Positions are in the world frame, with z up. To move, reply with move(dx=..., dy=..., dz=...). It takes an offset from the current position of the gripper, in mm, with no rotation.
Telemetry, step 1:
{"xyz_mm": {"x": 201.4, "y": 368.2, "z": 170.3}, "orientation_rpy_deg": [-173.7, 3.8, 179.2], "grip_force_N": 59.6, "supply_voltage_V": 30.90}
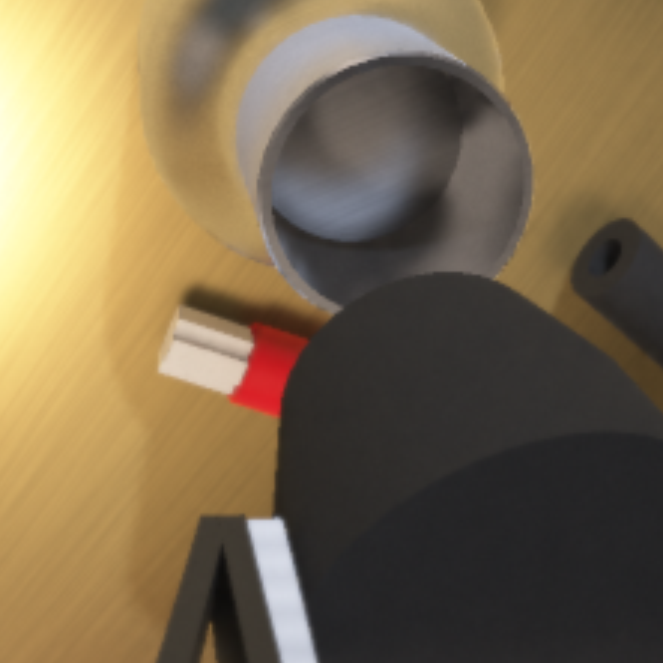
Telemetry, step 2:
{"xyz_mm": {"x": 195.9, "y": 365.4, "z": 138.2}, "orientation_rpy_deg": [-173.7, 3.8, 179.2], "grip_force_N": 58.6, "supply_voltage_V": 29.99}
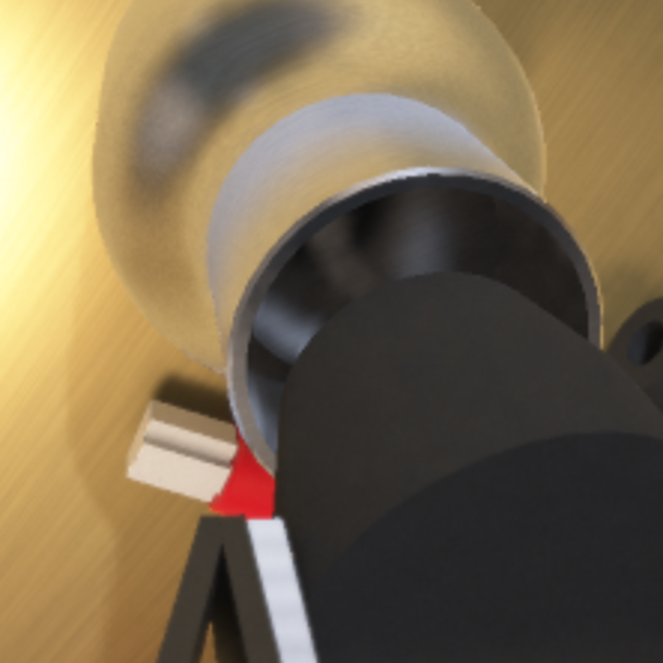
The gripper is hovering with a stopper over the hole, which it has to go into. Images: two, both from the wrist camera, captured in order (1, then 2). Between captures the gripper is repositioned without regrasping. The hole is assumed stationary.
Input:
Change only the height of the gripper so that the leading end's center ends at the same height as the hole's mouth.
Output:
move(dx=0.0, dy=0.0, dz=-1.6)

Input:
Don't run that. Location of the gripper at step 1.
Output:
{"x": 201.4, "y": 368.2, "z": 170.3}

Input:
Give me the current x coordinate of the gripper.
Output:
195.9 mm
